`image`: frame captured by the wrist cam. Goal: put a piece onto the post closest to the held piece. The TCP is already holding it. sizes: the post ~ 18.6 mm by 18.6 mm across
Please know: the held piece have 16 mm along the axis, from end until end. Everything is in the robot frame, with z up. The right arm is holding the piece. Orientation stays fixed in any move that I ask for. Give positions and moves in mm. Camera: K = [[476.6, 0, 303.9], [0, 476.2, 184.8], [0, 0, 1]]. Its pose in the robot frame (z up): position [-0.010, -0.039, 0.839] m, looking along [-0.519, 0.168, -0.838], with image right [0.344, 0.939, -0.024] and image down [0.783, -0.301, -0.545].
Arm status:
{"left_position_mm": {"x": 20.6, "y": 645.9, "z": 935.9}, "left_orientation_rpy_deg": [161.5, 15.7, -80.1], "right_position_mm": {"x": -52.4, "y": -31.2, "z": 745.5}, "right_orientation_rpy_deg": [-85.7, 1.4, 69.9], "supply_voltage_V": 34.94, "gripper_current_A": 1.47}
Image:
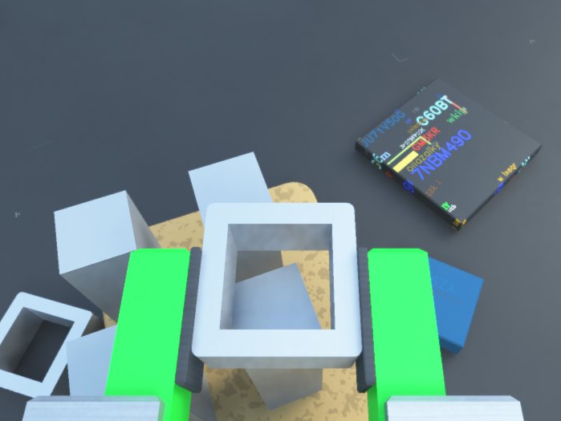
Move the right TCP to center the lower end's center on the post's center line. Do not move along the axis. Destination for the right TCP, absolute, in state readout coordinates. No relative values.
{"x": -50.9, "y": -34.5, "z": 745.5}
